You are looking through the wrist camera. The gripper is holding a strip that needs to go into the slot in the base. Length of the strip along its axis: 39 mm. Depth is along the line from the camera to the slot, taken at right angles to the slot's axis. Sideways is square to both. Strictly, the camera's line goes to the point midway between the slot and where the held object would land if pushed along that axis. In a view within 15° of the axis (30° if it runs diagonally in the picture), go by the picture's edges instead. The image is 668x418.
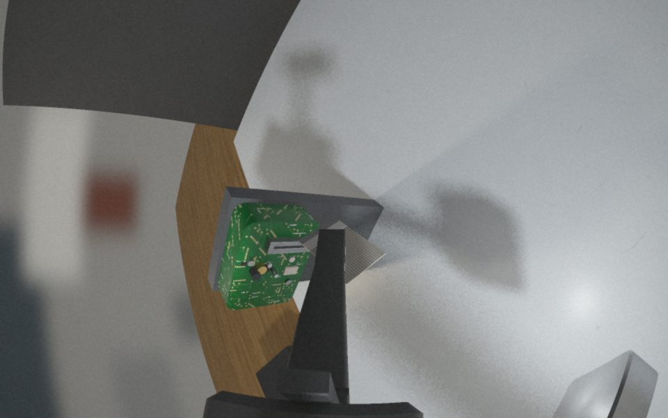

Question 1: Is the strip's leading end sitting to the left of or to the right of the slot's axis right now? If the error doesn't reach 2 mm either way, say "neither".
right

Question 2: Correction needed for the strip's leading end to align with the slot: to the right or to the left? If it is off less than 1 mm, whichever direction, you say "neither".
left

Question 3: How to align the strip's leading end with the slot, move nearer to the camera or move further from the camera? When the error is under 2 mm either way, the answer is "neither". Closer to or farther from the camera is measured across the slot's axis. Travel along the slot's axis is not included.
further

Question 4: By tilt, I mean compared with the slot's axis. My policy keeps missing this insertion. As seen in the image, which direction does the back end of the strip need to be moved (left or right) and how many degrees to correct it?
Left, 8 degrees

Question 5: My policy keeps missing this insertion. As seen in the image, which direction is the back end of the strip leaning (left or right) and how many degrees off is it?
Right, 8 degrees

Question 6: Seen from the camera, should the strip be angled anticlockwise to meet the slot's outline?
No

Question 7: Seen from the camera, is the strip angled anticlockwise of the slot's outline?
Yes
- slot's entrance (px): [292, 247]
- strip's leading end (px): [317, 229]
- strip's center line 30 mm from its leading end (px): [354, 258]
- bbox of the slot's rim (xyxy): [273, 245, 309, 249]
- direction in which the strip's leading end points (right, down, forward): [-0.65, -0.44, 0.62]
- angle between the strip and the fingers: 43°
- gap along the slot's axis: 19 mm
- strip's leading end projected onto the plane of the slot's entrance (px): [301, 211]
